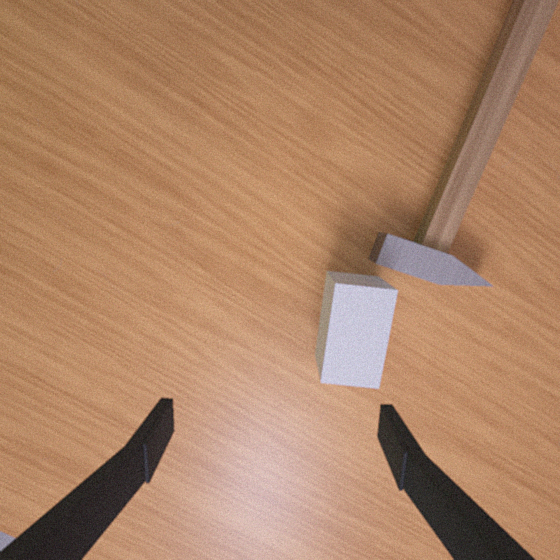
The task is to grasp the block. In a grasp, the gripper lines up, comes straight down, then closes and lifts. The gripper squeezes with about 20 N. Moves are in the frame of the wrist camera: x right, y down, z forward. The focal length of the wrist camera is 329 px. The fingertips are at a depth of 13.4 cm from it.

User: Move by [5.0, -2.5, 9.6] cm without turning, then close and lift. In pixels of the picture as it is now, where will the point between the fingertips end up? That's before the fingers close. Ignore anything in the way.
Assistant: [349, 324]

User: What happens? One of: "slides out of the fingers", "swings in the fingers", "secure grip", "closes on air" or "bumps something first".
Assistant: secure grip
